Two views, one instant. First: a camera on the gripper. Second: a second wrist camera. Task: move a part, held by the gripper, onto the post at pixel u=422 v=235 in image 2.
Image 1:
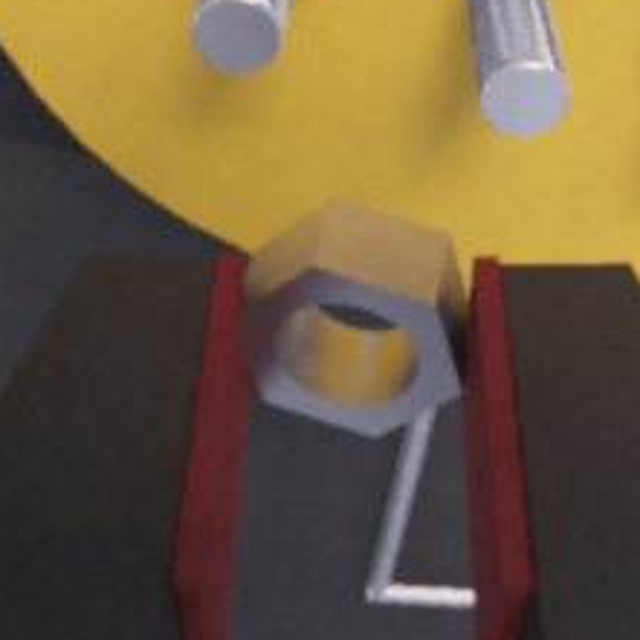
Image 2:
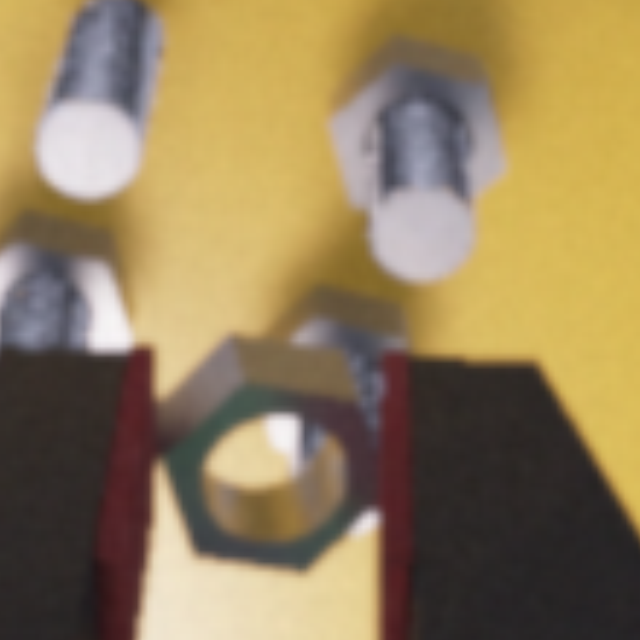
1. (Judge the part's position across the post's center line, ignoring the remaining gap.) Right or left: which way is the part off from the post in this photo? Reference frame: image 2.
It's off to the left.
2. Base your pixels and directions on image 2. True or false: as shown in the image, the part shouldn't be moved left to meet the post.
True
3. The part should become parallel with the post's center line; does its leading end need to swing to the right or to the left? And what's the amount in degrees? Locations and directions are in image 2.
10.1° right
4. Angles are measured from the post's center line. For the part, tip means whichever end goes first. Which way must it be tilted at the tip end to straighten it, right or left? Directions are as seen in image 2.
right
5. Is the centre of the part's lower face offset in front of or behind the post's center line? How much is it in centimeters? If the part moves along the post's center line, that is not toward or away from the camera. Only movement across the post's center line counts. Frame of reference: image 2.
0.0 cm
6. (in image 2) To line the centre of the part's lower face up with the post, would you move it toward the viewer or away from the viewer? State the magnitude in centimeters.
0.0 cm
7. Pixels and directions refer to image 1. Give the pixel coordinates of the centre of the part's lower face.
(366, 282)
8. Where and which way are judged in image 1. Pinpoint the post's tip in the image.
(236, 36)
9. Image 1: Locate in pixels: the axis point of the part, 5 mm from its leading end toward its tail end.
(351, 336)
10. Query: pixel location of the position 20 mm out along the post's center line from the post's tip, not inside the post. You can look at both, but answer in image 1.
(211, 186)
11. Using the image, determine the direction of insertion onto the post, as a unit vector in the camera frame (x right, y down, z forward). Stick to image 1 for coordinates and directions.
[0.01, -0.52, 0.86]
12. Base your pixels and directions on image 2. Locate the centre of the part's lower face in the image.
(259, 426)
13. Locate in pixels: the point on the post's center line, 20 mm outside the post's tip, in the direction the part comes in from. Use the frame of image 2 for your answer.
(429, 364)
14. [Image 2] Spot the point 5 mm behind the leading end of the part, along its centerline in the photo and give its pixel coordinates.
(271, 466)
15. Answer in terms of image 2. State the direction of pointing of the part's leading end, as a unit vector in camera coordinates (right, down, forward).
[-0.16, -0.46, 0.87]
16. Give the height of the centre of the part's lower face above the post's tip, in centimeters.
2.9
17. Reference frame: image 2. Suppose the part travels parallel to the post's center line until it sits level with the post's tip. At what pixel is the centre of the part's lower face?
(274, 229)
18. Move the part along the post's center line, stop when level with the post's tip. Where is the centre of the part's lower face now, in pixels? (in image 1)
(368, 40)
